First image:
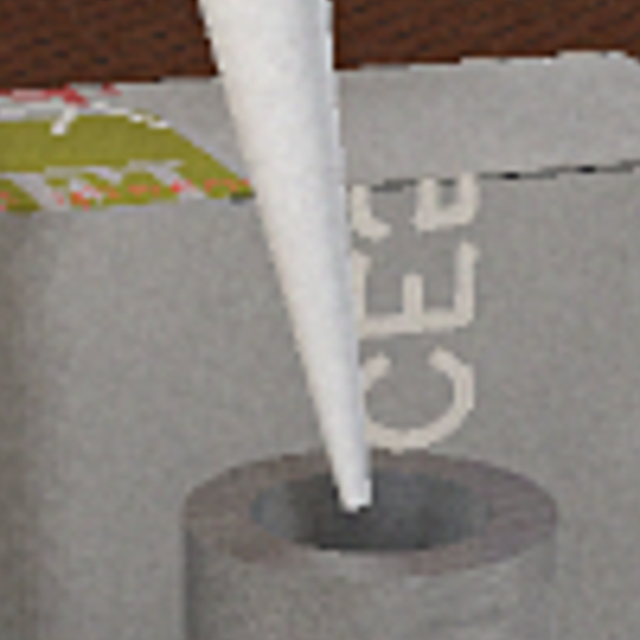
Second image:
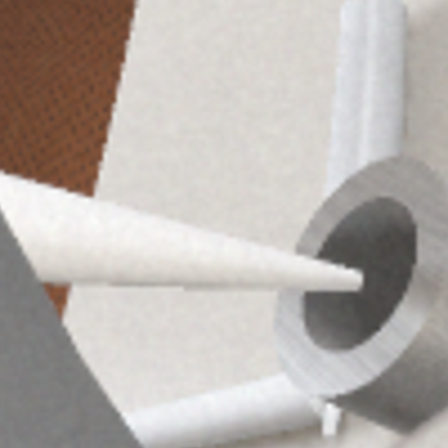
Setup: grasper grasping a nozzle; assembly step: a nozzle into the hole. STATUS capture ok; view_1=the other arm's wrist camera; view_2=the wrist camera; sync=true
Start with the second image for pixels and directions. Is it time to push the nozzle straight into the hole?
No. Swing the nozzle's tail end 15° toward the top of the picture and 3° to the far side, pivoting on its leading end. Then slide it straight in.

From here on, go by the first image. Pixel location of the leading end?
[357, 504]

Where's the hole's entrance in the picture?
[372, 510]

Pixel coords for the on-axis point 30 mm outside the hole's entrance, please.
[377, 125]

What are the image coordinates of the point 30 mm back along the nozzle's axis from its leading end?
[285, 112]

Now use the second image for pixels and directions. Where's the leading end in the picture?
[356, 280]

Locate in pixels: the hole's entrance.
[358, 274]

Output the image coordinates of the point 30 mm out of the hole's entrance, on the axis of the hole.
[145, 162]

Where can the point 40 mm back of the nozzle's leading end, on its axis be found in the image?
[27, 232]

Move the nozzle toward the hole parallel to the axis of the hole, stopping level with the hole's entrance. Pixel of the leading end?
[359, 282]

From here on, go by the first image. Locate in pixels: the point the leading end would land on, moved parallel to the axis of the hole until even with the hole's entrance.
[357, 510]
